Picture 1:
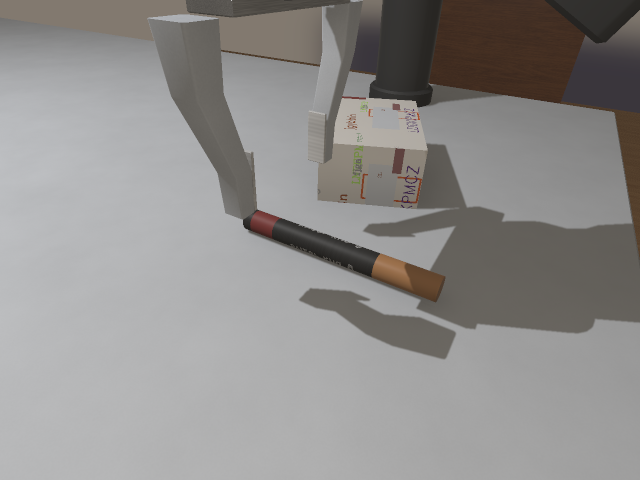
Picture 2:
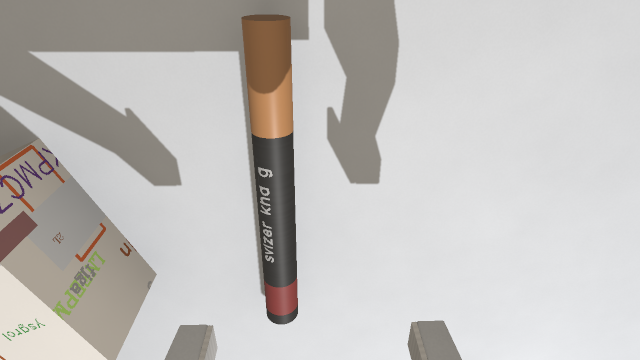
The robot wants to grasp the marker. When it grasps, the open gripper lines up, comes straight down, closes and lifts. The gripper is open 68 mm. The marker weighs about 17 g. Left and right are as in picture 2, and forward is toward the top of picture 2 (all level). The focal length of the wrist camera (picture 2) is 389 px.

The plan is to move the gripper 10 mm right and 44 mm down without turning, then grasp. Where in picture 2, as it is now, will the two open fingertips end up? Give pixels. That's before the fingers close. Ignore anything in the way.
[258, 251] and [409, 249]

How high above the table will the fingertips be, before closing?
11 mm

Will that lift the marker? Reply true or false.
false
